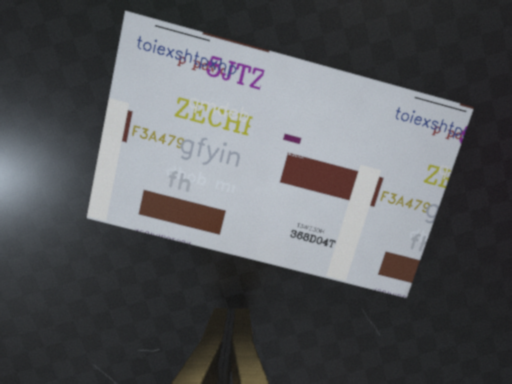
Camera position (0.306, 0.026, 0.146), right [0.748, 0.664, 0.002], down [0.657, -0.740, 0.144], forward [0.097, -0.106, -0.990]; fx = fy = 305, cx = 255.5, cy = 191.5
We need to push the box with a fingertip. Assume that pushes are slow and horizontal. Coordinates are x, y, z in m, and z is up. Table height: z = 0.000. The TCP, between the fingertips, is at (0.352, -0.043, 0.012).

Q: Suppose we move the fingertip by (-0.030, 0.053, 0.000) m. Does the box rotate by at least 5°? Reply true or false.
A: false
